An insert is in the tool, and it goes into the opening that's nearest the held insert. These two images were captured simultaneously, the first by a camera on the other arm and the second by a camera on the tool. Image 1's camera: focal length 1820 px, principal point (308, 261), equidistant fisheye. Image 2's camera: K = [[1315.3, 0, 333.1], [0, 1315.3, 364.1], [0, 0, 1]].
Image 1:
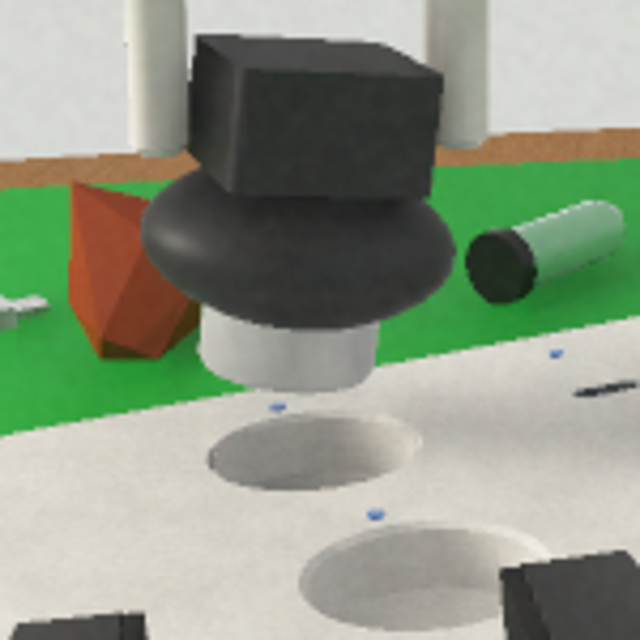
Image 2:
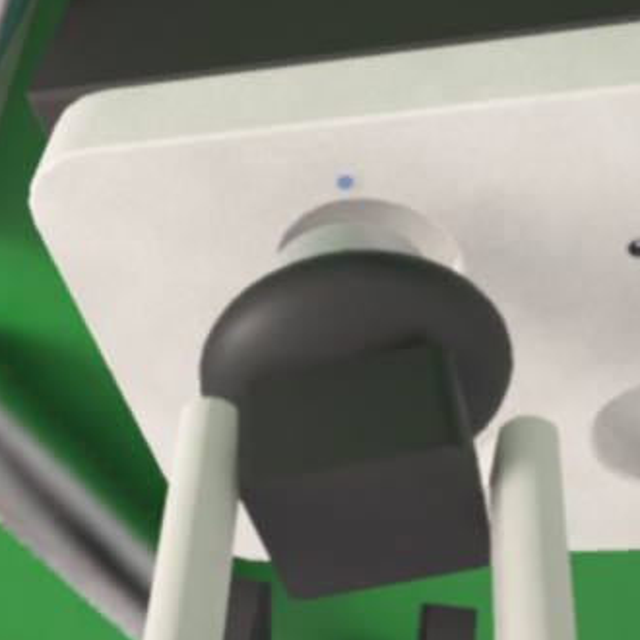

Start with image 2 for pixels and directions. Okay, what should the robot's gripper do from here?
Tilt the insert's rear end 11 deg left, pivoting on its tip. Move the insert 2.8 mm right and 5.9 mm to the far side. Then guide it straight in.
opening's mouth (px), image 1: (314, 448)
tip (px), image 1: (285, 364)
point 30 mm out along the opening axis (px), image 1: (289, 198)
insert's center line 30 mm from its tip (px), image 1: (310, 115)
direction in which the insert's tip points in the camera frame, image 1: [-0.10, 0.96, 0.26]
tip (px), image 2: (346, 281)
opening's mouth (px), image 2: (370, 271)
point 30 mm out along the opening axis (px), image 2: (344, 448)
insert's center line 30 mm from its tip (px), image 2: (367, 475)
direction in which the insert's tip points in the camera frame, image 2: [-0.07, -0.75, 0.66]
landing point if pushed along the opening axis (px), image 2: (354, 235)
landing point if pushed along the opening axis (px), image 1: (292, 432)
